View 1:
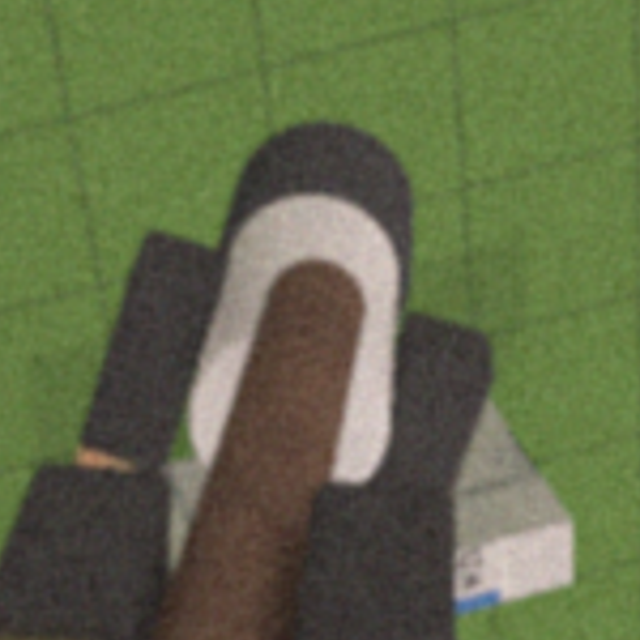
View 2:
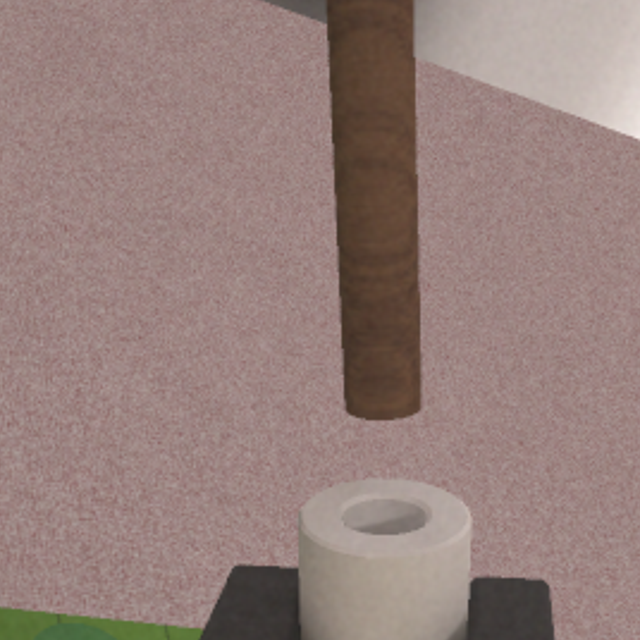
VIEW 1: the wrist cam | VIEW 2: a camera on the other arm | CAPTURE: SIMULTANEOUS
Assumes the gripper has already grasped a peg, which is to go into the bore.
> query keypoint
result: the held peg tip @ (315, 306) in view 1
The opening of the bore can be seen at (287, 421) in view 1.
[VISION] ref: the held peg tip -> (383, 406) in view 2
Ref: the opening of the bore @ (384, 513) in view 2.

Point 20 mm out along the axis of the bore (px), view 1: (270, 525)
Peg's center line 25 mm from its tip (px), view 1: (284, 424)
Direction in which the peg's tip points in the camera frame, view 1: [0.14, -0.33, 0.93]
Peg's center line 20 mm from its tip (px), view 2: (377, 220)
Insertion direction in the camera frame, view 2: [0.00, 0.91, 0.41]
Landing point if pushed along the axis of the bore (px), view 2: (383, 458)
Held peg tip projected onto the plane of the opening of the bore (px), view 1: (319, 280)
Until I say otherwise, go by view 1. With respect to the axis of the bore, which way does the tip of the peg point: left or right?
Right
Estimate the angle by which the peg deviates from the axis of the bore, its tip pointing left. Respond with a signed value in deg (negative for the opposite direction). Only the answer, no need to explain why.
-2.1
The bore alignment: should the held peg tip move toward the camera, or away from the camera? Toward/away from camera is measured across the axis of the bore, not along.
Away
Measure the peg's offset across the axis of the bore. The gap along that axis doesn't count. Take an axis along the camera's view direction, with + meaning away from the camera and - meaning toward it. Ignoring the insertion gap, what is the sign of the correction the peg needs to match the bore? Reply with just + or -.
+
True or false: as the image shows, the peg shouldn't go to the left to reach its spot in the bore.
False
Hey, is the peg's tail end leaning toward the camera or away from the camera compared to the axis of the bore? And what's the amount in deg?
1.0 degrees toward
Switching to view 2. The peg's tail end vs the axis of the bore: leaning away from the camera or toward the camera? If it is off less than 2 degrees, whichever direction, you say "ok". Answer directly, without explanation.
ok
